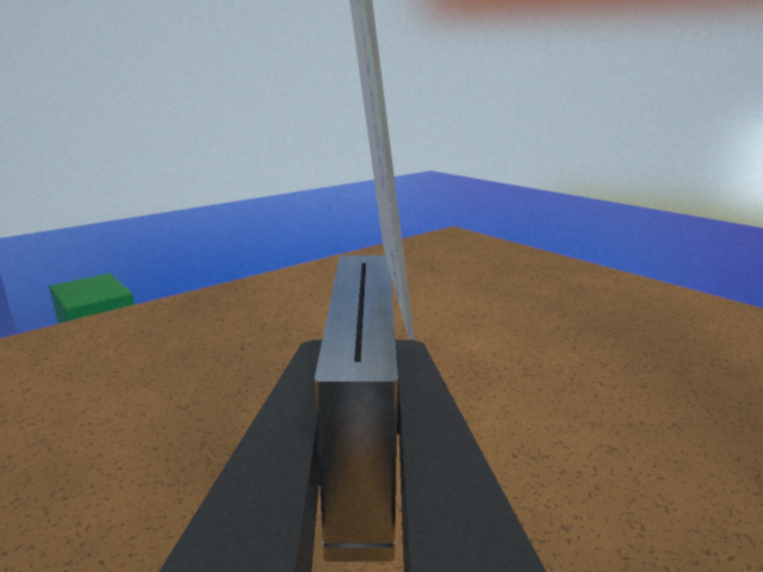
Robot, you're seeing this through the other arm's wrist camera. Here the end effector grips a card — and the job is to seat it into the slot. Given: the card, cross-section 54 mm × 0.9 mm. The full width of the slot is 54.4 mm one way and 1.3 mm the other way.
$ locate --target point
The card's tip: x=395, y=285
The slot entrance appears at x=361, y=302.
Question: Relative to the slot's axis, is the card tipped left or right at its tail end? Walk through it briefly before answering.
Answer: Tip at x=395, y=285
50 mm back along its center line: x=361, y=26
If it were straight, that would be at x=399, y=23
The difference has a component of 38.0 px left
At about 5.6 px/mm, that's 38.0 / 5.6 = 6.8 mm
Its tail end leans asin(6.8 / 50) = 8° that way, so its tip points right
=> left
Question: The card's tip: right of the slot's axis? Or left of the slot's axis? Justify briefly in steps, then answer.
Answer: Tip at x=395, y=285, slot at x=361, y=302
Gap along the axis ≈ 5.6 mm
Pushed straight in, it lands at x=395, y=309
Its miss has a component of 34.1 px right
Scale that way ≈ 4.56 px/mm
Offset = 34.1 / 4.56 = 7.5 mm
=> right
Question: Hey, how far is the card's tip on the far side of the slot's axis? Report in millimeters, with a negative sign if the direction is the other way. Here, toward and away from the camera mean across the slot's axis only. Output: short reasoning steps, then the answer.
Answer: Tip at x=395, y=285, slot at x=361, y=302
Gap along the axis ≈ 5.6 mm
Pushed straight in, it lands at x=395, y=309
Its miss has a component of 7.1 px closer to the camera
Scale that way ≈ 1.81 px/mm
Offset = 7.1 / 1.81 = 3.9 mm
=> -3.9
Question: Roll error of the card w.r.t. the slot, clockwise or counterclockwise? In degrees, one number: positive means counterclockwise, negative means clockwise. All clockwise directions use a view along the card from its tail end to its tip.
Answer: 4
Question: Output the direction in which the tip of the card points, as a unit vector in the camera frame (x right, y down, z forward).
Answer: [0.14, 0.93, 0.35]
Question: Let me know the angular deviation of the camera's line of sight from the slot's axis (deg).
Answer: 67°
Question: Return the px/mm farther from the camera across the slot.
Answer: 1.8
